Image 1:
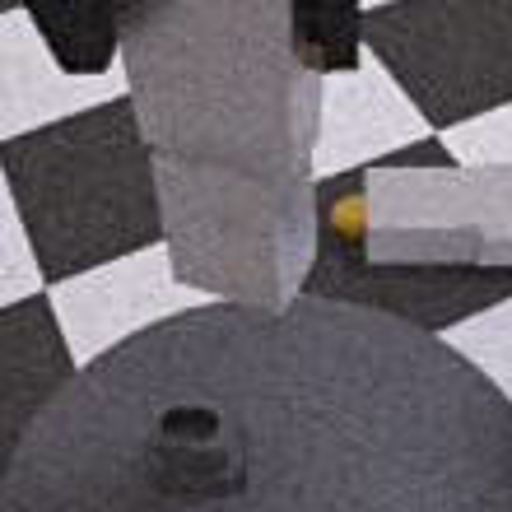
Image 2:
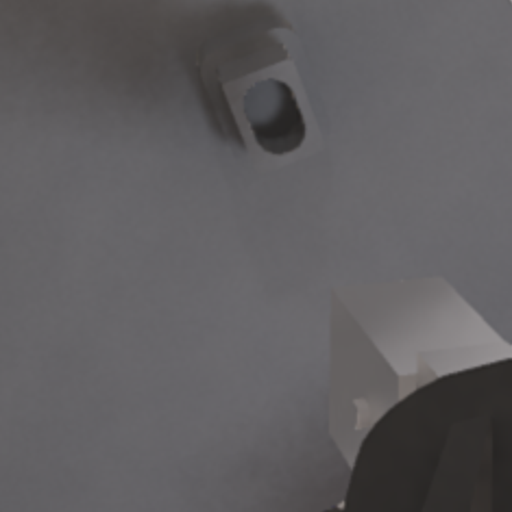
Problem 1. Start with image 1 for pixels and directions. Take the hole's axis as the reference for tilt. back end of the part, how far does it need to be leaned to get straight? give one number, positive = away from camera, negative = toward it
-6°
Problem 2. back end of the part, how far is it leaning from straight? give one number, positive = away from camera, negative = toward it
+6°
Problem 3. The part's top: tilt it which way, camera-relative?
Toward the camera.
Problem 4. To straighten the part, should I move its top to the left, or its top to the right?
Top to the left
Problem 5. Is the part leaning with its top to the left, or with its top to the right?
Top to the right
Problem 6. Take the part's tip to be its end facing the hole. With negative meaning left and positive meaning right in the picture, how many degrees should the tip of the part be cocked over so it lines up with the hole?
2°
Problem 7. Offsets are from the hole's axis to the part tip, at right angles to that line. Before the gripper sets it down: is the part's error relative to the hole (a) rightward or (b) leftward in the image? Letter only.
a
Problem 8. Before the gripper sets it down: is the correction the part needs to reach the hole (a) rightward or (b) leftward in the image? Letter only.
b
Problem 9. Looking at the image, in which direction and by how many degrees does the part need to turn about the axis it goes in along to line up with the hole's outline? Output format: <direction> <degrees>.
counterclockwise 21
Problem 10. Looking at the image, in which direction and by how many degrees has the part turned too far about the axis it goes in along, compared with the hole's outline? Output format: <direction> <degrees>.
clockwise 21
